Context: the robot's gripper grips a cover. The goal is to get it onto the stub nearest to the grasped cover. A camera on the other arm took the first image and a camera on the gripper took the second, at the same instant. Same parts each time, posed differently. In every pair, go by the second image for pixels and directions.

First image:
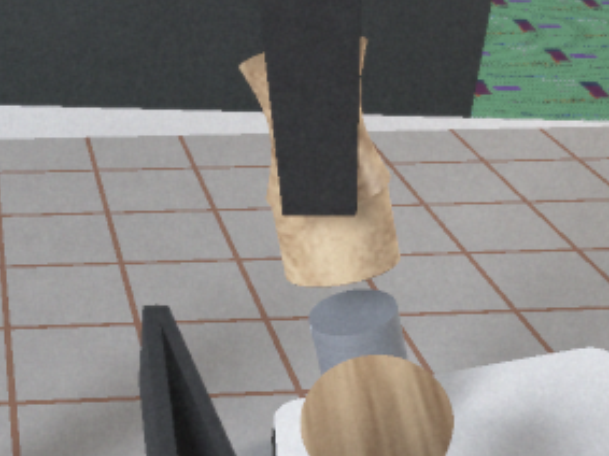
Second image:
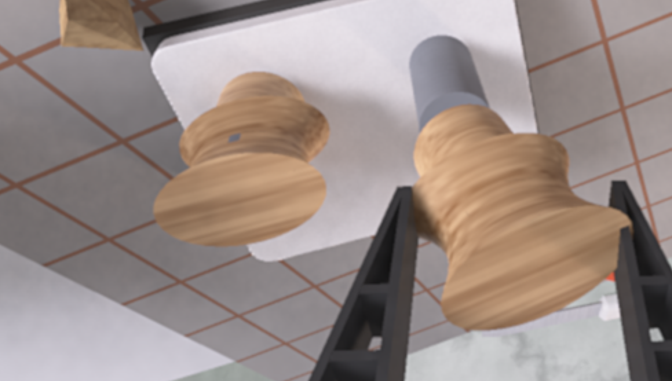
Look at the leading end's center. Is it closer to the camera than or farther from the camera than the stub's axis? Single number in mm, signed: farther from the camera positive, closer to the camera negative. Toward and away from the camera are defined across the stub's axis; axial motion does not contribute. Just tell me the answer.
0
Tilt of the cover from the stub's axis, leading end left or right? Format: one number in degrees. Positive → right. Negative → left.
-11
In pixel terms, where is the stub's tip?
[456, 125]

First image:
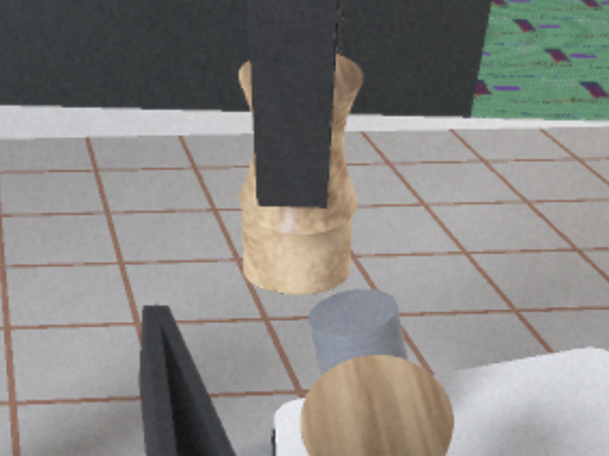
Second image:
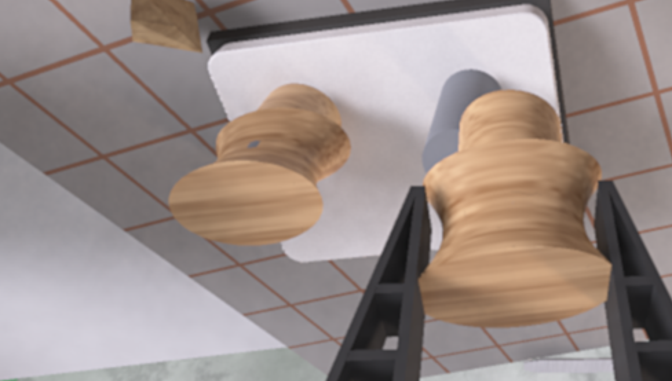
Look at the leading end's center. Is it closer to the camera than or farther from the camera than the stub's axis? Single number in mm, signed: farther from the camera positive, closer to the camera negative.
-13
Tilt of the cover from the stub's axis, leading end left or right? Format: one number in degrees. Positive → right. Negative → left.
-5
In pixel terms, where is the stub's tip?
[459, 161]

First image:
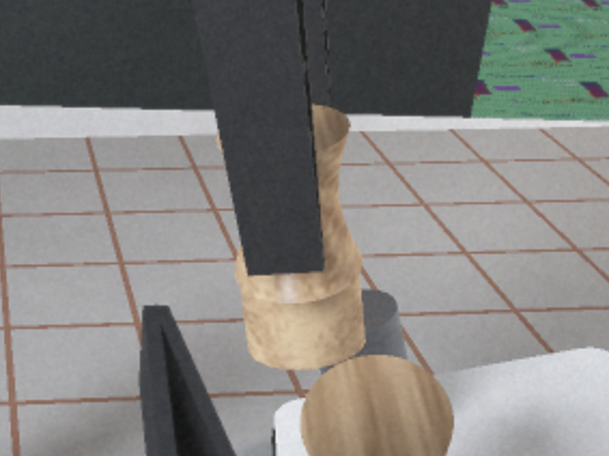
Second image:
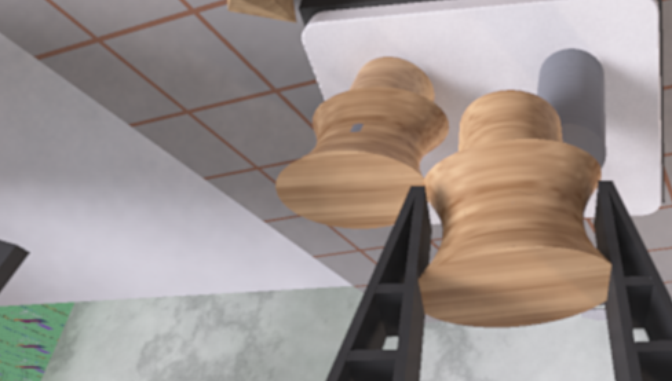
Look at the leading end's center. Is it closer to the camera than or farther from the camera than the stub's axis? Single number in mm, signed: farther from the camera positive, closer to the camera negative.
-7
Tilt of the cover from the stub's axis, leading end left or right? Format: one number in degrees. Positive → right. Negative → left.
-7
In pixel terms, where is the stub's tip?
[567, 155]

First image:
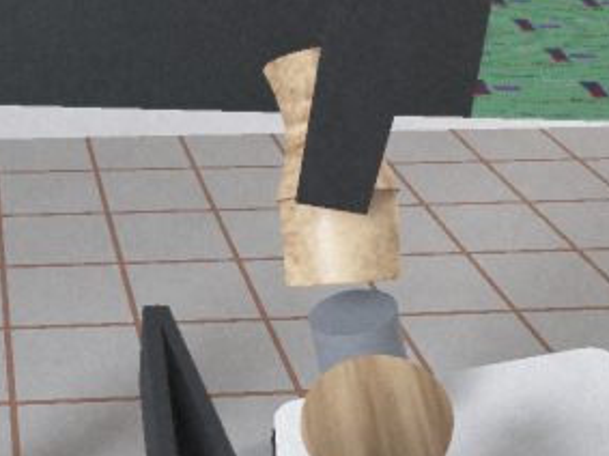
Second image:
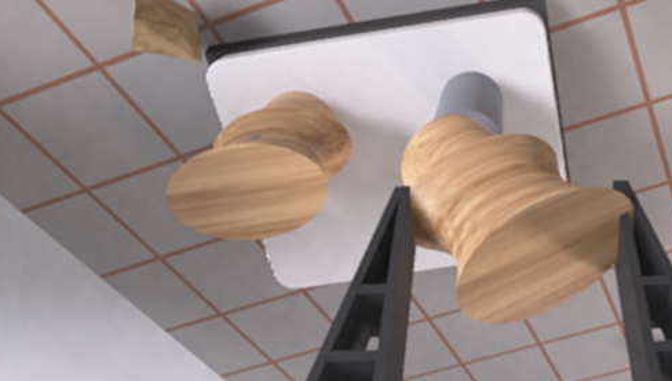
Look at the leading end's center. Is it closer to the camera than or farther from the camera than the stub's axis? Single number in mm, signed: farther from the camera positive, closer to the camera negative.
1
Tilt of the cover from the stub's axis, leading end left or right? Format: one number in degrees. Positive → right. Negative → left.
-29
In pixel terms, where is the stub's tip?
[465, 145]

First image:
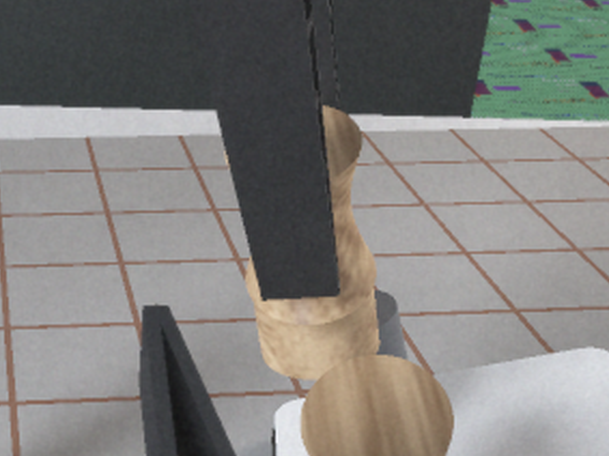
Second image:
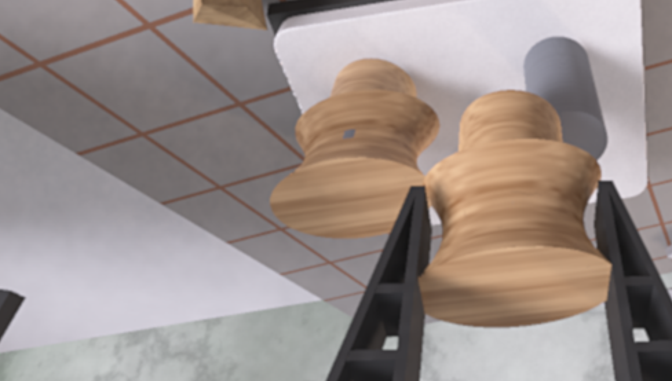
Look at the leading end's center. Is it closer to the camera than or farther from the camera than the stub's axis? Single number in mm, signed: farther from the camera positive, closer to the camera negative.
-7
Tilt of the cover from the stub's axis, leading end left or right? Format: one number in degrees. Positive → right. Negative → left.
2
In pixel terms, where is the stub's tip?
[569, 142]

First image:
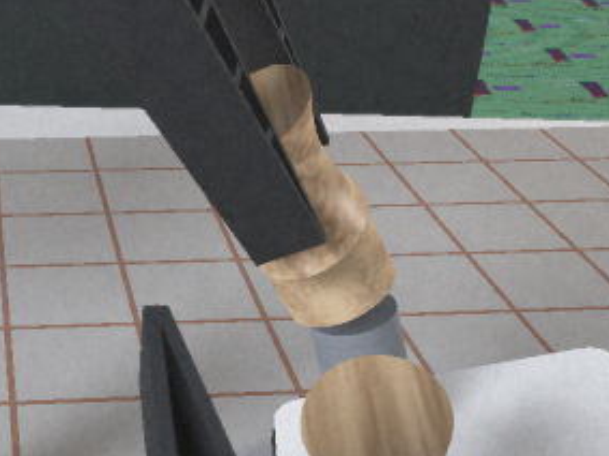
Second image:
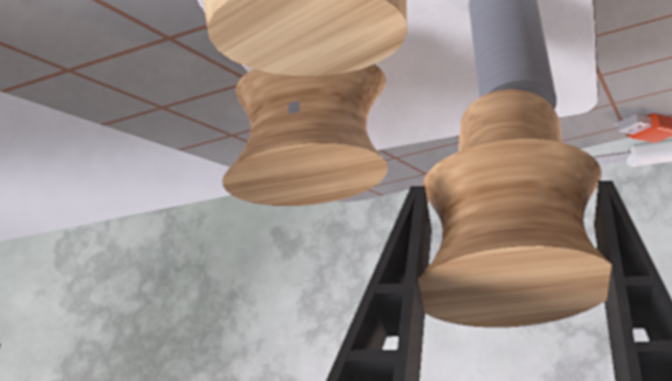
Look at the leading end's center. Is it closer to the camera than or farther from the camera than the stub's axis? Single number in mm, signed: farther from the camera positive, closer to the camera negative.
-1
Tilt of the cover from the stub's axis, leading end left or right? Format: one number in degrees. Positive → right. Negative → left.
4
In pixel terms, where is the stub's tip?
[519, 105]
